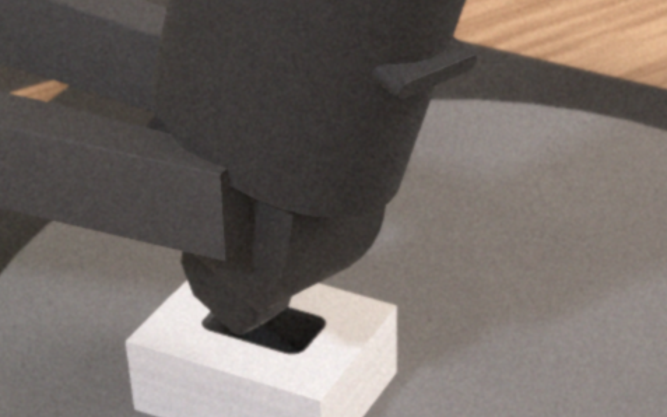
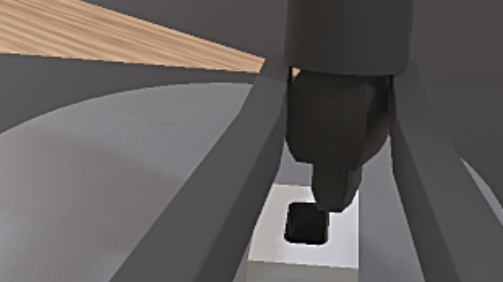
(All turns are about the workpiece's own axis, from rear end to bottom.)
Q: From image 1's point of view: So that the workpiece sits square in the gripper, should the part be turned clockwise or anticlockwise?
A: anticlockwise

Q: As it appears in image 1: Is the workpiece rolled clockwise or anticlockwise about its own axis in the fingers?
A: clockwise

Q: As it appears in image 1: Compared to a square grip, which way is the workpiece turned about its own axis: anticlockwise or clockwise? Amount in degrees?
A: clockwise, 17°

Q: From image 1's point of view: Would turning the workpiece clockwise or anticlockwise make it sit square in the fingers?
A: anticlockwise
